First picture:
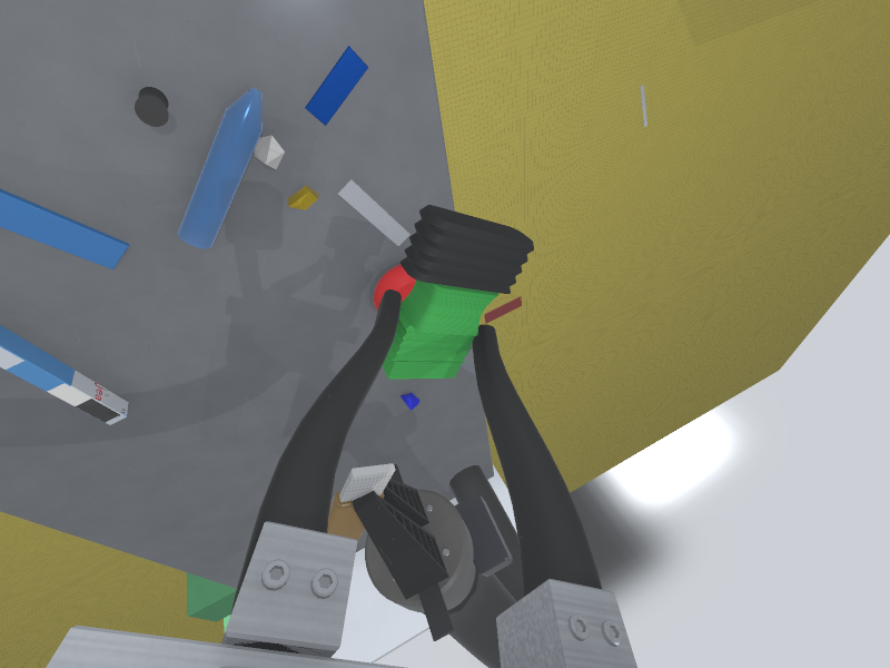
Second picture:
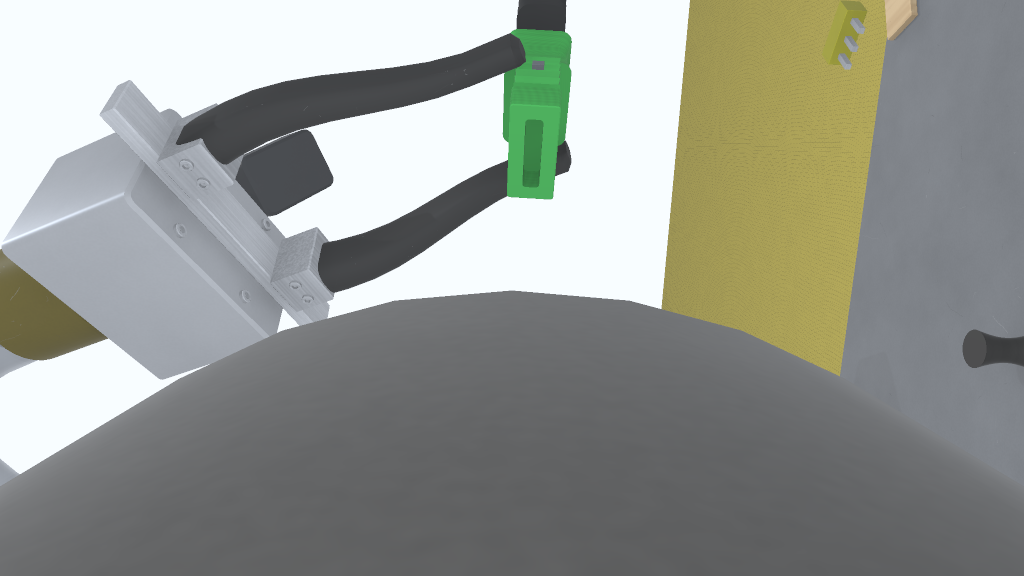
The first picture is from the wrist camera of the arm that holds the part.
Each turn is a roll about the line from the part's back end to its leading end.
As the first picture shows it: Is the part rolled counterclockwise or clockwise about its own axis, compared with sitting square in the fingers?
Counterclockwise
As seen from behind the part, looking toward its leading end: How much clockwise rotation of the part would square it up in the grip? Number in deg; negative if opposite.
24.8
